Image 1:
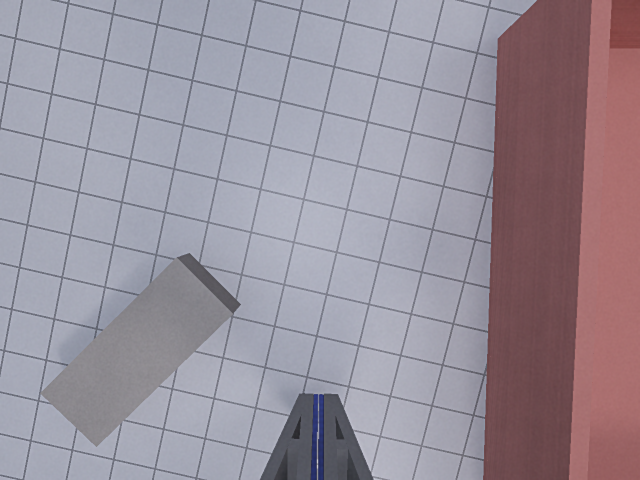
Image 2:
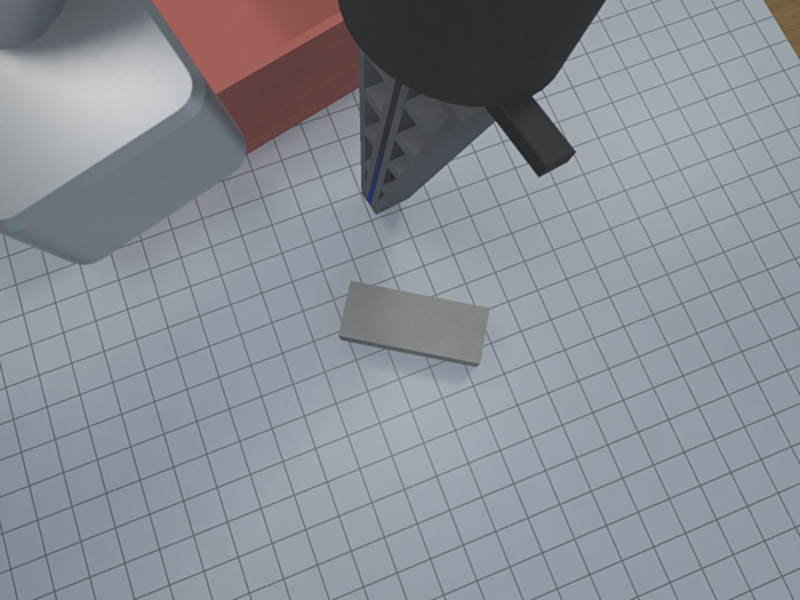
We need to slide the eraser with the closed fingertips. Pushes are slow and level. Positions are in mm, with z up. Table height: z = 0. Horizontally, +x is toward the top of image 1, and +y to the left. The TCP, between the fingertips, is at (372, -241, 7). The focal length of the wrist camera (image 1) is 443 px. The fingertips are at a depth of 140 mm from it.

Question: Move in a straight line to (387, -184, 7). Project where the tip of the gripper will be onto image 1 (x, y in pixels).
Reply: (136, 372)

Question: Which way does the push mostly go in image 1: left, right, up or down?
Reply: left

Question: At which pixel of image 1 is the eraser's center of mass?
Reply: (144, 347)

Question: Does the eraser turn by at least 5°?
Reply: Yes

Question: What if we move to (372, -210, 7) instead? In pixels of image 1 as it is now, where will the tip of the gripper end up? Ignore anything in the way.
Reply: (218, 416)

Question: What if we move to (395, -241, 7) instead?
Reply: (318, 345)

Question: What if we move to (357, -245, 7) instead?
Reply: (331, 462)
